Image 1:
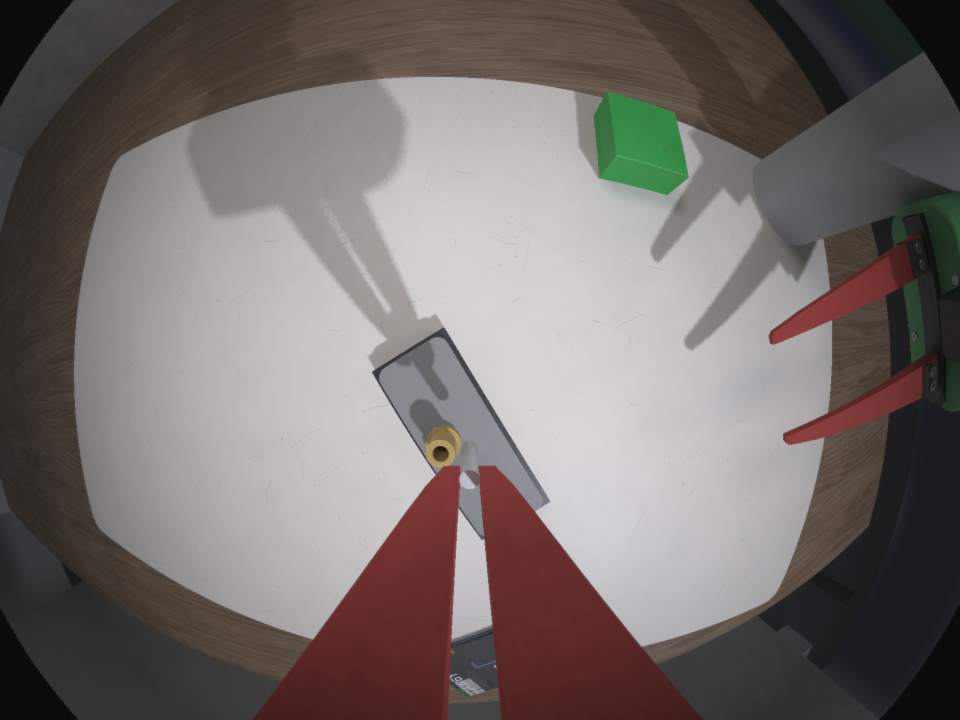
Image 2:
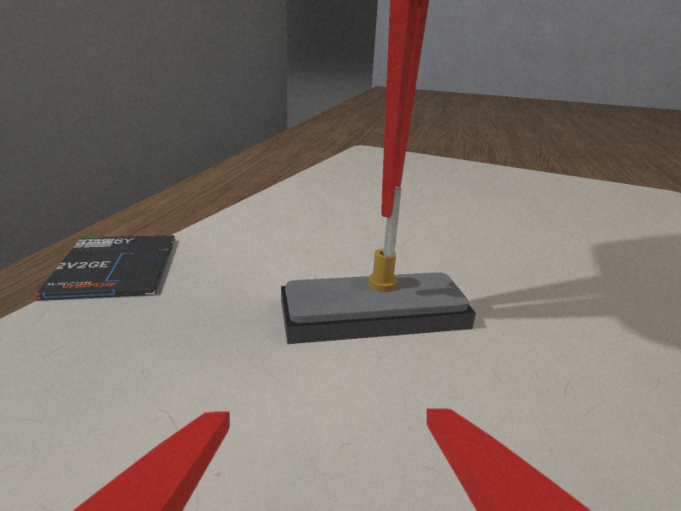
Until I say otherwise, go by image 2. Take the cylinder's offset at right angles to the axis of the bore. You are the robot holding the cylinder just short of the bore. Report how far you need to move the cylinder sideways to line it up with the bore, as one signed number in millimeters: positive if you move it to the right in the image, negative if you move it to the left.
-2 mm
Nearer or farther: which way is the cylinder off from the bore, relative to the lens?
Nearer
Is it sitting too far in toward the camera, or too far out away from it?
Too far in toward the camera
